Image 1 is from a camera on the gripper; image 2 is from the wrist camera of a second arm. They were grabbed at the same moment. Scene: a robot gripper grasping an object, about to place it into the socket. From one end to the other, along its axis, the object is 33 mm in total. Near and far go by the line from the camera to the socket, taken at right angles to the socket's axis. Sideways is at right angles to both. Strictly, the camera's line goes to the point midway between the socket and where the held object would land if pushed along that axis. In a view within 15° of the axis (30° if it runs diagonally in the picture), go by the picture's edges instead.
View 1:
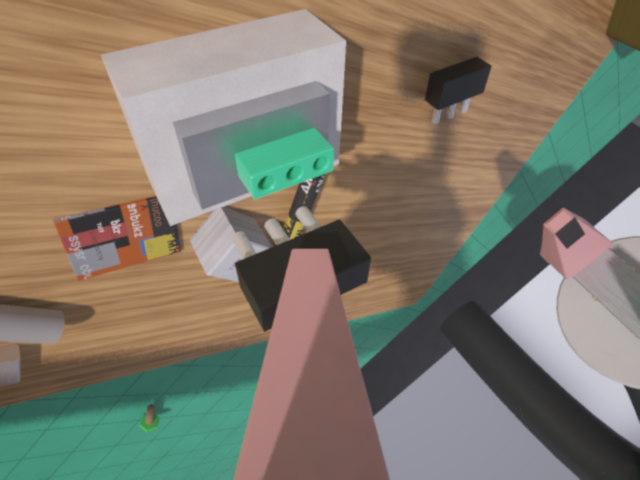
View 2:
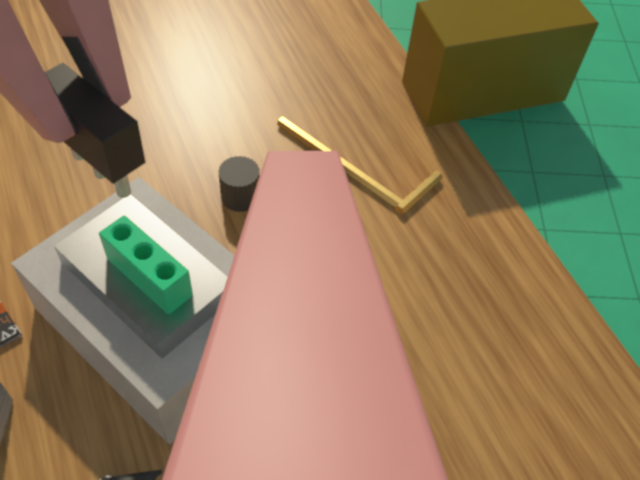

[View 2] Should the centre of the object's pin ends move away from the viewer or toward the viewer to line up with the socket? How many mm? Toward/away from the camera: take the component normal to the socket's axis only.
toward, 19.9 mm
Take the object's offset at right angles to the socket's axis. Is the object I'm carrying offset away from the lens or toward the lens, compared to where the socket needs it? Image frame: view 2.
It's offset away from the lens.
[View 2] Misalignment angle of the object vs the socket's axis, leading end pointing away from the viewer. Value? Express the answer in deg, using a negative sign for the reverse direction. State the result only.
0
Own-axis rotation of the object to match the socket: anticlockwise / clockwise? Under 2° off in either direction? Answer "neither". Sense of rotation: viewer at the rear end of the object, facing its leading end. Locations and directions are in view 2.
neither
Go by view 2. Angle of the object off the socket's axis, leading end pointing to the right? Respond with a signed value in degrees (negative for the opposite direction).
-1
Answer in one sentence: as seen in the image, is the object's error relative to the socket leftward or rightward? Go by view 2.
Its error is leftward.
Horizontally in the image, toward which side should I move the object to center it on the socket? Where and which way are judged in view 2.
The right.
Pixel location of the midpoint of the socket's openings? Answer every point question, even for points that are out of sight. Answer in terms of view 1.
[294, 174]
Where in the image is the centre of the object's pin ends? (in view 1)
[270, 223]
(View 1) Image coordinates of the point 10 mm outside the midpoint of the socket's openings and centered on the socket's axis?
[306, 189]
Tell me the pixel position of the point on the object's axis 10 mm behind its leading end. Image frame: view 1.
[283, 243]
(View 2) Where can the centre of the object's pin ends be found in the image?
[101, 173]
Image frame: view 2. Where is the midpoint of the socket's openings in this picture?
[142, 251]
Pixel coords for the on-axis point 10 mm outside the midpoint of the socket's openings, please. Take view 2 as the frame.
[138, 234]
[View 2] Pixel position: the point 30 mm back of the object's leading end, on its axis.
[83, 108]
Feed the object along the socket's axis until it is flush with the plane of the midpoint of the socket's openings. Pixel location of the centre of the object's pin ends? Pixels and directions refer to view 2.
[113, 214]
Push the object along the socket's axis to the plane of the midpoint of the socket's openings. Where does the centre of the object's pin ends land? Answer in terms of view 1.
[245, 185]
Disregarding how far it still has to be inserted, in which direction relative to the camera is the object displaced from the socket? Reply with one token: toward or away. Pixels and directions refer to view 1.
toward
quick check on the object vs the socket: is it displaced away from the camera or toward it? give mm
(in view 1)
toward the camera, 10.9 mm
